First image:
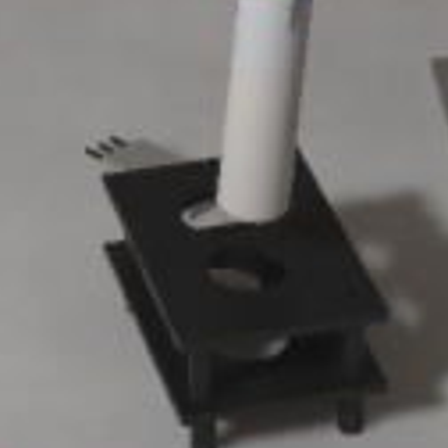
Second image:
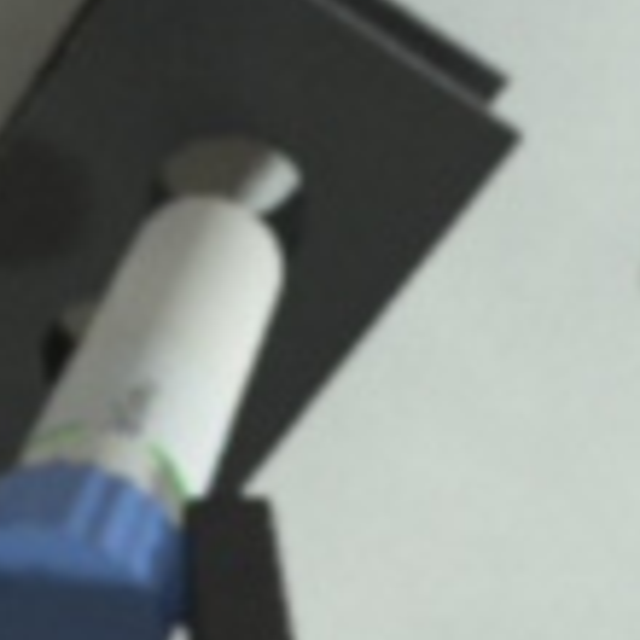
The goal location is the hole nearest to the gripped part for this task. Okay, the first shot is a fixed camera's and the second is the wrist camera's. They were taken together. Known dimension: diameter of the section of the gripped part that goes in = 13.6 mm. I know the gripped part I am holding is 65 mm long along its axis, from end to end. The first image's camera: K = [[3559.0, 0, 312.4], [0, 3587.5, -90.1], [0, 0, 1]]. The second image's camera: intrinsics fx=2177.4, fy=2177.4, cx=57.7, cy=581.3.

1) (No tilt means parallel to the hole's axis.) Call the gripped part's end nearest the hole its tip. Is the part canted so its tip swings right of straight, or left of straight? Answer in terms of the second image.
Right
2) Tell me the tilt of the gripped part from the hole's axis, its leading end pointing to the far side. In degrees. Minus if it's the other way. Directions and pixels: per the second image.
0.4
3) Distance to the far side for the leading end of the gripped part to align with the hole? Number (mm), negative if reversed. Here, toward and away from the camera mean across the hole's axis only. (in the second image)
-0.1
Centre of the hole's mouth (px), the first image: (248, 266)
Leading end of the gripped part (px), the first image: (252, 207)
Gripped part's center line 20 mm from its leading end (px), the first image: (263, 111)
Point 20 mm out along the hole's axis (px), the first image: (247, 175)
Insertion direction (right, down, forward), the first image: [-0.01, 0.89, 0.46]
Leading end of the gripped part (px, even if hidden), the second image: (207, 263)
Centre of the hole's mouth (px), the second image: (226, 213)
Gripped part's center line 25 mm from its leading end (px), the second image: (156, 379)
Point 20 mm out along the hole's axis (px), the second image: (219, 299)
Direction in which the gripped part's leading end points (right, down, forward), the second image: [0.23, -0.50, 0.83]
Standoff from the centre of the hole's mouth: 12.2 mm
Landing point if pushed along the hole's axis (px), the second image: (212, 212)
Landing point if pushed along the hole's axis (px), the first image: (252, 263)
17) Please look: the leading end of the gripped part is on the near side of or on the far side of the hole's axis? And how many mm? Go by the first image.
Far side, 1.0 mm
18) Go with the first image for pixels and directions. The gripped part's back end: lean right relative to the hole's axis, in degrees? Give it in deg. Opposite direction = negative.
5.8
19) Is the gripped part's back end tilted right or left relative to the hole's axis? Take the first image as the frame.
Right
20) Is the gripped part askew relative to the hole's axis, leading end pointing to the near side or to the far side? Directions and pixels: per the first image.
Near side
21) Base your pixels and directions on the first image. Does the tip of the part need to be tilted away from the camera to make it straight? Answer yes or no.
yes
